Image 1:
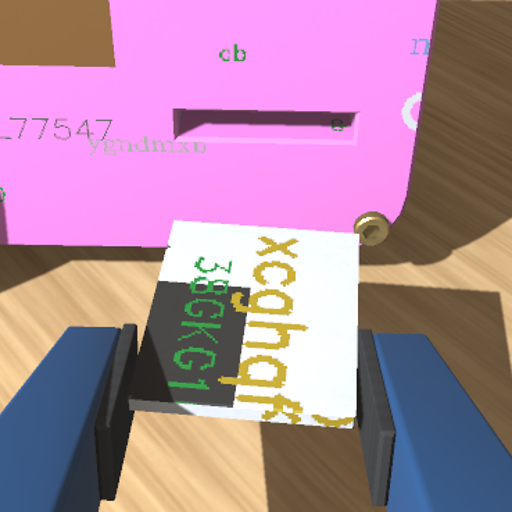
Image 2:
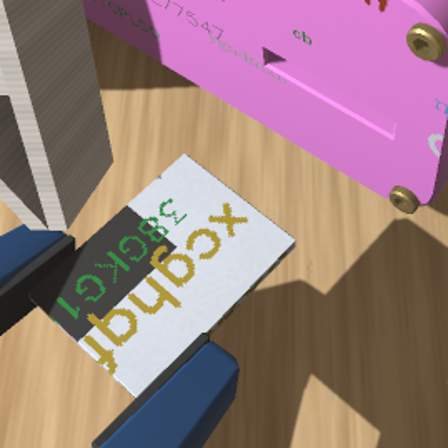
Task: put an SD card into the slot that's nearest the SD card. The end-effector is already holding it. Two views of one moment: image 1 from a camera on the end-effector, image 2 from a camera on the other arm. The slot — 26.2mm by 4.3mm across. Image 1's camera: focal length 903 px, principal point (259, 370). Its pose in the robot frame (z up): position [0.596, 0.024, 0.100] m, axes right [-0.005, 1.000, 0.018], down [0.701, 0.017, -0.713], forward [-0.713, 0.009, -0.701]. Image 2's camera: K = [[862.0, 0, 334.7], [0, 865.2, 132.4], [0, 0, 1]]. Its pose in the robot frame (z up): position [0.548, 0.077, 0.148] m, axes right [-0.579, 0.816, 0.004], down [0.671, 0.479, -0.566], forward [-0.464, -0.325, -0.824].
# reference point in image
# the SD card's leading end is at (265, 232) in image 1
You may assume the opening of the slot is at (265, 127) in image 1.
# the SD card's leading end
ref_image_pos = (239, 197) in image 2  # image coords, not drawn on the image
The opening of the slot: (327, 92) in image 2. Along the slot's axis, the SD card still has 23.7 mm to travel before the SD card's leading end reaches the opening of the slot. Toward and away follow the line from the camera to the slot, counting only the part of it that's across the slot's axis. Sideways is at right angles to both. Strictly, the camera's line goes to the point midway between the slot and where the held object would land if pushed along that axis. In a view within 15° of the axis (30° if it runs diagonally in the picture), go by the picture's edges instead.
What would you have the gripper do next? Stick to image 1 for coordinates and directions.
Swing the SD card's rear end 5 degrees to the right, pivoting on its leading end. Move the SD card 2 mm nearer to the camera. Then guide it straight in.

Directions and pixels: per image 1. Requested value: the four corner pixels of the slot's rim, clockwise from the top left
(176, 112), (356, 115), (353, 141), (177, 138)

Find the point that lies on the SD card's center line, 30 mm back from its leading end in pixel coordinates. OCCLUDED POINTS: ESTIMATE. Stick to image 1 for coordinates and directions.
(242, 400)

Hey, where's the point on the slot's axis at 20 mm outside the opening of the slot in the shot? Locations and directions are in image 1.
(265, 204)

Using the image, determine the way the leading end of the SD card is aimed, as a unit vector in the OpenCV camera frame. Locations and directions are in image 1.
[0.09, -0.70, 0.71]

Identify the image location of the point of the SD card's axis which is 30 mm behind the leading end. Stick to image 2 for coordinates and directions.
(93, 338)

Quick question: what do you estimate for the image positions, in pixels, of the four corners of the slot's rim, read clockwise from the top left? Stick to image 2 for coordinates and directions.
(265, 49), (392, 122), (391, 137), (266, 65)

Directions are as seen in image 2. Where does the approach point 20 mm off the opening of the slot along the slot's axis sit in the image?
(253, 175)

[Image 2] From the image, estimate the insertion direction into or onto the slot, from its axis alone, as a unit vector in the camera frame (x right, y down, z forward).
[0.58, -0.67, 0.46]

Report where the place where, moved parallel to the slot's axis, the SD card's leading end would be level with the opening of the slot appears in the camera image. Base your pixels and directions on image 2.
(327, 99)

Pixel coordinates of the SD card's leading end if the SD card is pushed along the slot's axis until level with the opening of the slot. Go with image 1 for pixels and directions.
(266, 137)

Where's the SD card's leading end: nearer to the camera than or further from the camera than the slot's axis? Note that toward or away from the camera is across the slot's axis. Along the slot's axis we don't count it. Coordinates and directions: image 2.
Further
